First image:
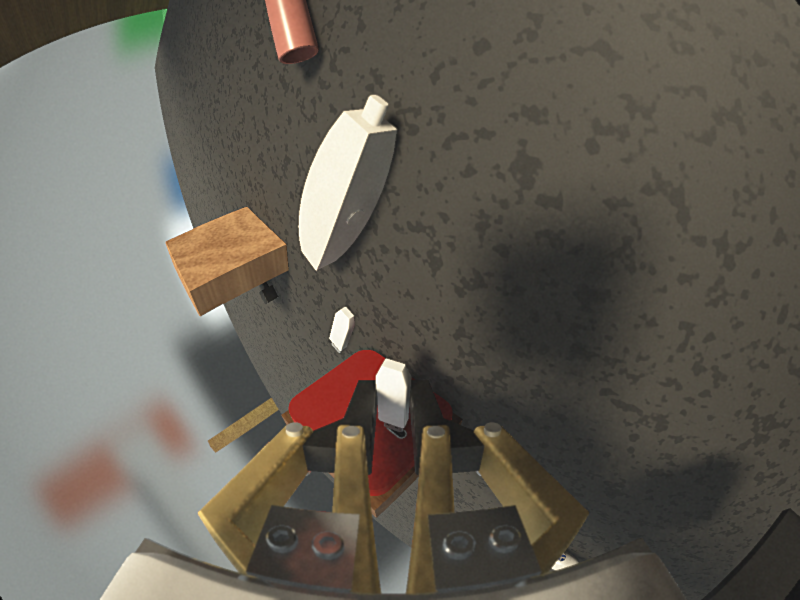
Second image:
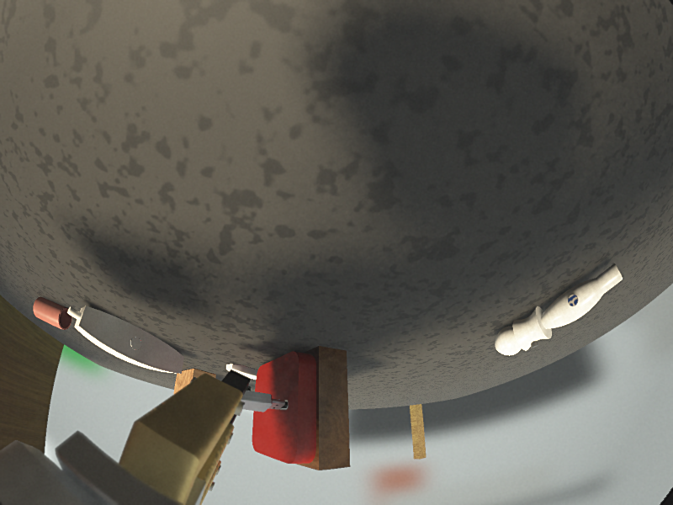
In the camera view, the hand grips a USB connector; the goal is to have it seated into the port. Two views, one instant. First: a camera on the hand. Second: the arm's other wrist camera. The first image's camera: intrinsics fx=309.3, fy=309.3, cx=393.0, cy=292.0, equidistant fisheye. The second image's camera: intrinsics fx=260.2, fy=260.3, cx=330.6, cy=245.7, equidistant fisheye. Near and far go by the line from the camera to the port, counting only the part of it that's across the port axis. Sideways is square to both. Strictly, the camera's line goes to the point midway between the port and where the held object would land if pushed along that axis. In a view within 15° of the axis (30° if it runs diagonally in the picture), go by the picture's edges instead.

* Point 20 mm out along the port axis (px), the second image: (241,399)
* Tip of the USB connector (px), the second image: (282,404)
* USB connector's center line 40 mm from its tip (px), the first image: (393,367)
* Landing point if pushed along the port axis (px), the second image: (282,405)
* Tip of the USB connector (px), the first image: (393,427)
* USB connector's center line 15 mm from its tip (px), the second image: (251,401)
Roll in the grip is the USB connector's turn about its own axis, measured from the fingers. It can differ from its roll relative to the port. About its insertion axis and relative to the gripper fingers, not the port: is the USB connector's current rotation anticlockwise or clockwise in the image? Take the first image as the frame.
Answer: clockwise
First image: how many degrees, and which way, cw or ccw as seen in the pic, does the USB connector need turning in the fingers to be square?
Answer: 22° ccw
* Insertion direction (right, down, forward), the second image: [0.83, 0.34, 0.44]
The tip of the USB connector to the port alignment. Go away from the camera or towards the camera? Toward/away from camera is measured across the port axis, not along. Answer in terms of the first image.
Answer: Towards
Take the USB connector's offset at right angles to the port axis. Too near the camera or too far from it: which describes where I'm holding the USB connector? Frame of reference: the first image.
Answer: Too far from it.
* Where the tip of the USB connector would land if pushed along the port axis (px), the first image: (393,427)
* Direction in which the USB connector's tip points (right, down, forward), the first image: [0.00, 0.80, 0.60]
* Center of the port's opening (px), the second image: (283,404)
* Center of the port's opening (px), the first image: (396,429)
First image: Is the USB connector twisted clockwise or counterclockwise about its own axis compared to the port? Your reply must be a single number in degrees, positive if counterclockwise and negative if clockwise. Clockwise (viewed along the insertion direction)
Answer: 21
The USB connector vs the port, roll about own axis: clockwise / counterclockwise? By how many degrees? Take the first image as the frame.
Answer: Counterclockwise, 21 degrees
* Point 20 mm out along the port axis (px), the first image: (396,404)
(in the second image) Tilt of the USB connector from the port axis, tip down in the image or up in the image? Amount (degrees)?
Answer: 0 degrees
